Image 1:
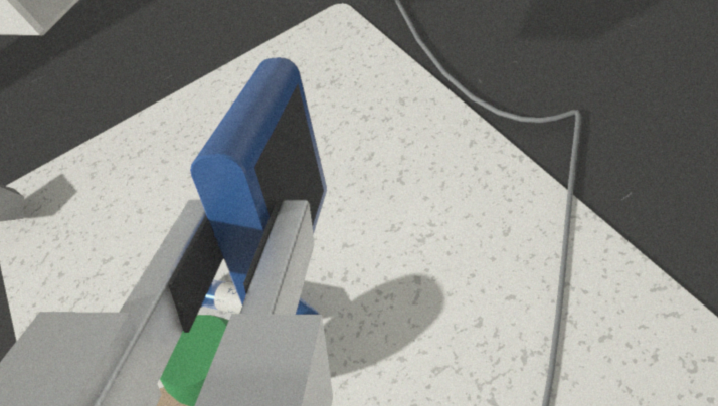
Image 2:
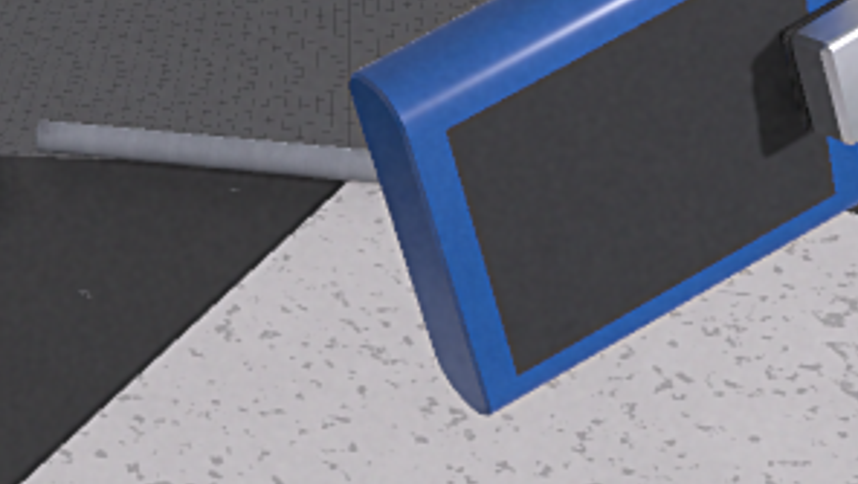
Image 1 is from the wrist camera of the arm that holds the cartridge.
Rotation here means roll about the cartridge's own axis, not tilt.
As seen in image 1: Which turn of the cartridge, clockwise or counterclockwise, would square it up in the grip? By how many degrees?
Clockwise, 6°
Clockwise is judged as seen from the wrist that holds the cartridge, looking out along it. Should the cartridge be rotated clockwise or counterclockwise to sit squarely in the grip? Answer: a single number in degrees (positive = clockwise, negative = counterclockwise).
6
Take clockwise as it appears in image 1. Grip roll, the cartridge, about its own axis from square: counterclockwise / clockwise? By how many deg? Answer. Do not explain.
Counterclockwise, 6°
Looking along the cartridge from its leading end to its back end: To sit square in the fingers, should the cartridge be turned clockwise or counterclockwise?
Counterclockwise
